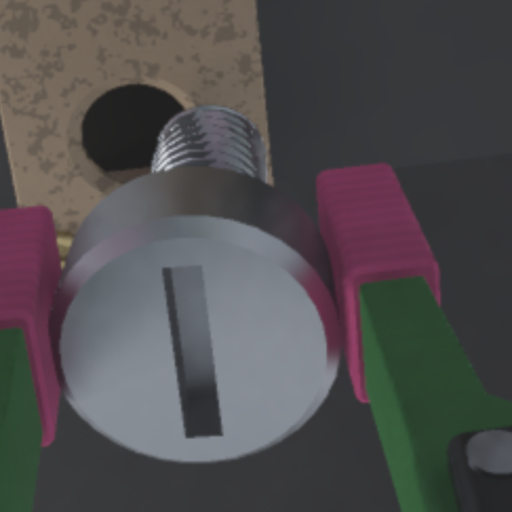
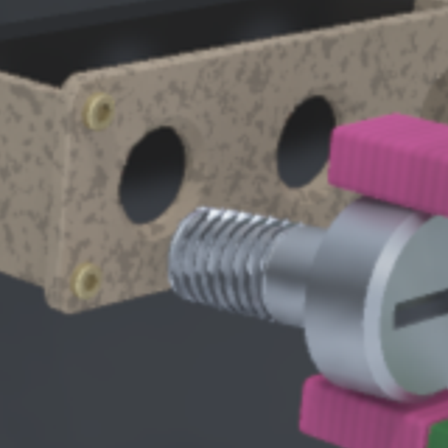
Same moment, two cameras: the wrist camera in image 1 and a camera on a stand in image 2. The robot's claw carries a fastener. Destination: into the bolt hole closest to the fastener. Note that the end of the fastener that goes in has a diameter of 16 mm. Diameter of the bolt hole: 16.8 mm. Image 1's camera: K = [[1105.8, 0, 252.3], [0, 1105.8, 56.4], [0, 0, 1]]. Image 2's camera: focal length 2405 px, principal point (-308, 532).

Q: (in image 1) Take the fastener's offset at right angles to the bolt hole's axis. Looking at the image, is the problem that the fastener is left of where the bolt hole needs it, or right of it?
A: It's right of it.
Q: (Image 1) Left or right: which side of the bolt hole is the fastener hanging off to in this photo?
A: right
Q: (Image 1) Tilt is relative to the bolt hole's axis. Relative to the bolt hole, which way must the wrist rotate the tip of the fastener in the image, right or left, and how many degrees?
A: Left, 5 degrees
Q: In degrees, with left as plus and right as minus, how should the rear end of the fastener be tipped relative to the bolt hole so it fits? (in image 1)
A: -5°
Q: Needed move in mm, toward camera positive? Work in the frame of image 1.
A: -1 mm
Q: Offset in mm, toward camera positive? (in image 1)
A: 1 mm
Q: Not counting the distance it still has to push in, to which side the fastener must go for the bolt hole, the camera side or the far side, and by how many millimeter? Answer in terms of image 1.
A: To the far side, 1 mm.
